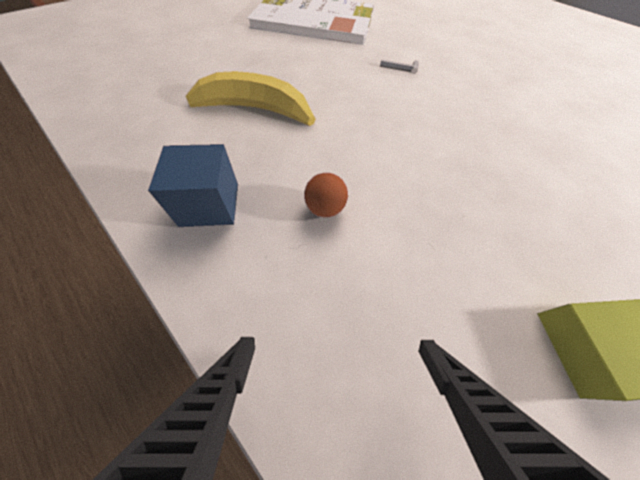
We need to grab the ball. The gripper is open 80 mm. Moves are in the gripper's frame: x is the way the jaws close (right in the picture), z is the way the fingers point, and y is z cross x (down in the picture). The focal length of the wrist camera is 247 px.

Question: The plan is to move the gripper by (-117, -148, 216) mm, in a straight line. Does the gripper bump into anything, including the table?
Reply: Yes.

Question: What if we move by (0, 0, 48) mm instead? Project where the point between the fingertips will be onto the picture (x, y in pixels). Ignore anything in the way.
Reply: (331, 291)

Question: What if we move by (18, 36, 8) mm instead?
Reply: (364, 385)

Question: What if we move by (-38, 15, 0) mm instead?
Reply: (261, 366)

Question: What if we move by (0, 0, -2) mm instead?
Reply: (338, 346)

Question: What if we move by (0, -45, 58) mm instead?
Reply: (334, 222)

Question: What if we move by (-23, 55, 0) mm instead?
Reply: (290, 421)

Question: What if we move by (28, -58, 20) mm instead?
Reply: (398, 220)
